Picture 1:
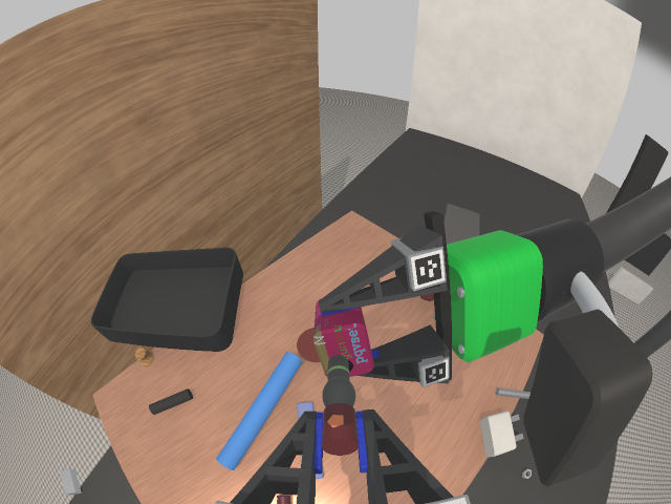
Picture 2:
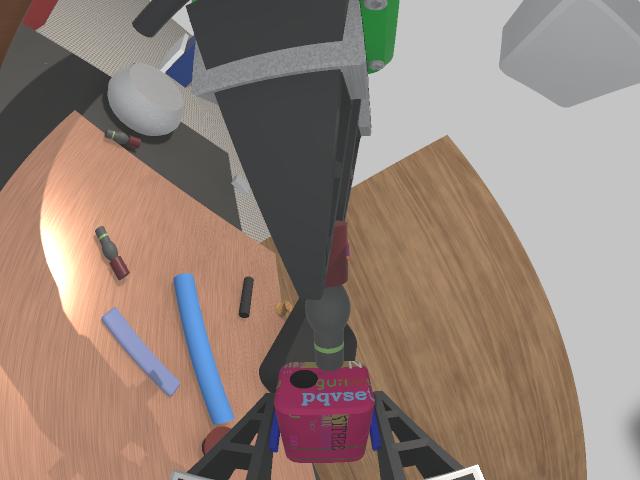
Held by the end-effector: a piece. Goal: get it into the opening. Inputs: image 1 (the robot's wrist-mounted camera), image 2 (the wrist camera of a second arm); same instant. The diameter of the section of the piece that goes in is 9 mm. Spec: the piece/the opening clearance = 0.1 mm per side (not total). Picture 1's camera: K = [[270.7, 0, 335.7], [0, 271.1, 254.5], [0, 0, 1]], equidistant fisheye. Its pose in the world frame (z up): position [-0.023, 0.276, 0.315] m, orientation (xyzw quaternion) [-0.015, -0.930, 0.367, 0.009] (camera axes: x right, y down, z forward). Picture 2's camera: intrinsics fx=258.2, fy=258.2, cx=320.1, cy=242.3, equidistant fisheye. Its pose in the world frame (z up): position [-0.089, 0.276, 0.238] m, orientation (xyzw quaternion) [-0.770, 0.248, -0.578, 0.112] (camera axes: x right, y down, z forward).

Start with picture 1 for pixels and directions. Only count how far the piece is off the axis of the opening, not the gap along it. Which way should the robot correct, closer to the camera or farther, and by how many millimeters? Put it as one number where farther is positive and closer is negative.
+8.3 mm
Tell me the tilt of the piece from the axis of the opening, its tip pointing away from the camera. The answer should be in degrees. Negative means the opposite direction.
-2
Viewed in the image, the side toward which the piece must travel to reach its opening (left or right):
Right
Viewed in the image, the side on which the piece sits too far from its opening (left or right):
Left
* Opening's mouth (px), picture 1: [343, 366]
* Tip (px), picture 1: [338, 362]
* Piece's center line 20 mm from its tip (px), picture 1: [338, 395]
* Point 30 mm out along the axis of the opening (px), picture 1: [347, 413]
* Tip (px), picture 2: [329, 362]
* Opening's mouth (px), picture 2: [303, 378]
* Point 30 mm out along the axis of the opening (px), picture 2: [298, 300]
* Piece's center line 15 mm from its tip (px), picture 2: [328, 323]
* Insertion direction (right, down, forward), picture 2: [0.02, 0.97, 0.25]
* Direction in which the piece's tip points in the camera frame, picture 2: [0.04, 0.97, 0.23]
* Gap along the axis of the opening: 6.4 mm
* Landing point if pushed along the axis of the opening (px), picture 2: [329, 376]
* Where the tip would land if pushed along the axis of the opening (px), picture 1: [337, 353]
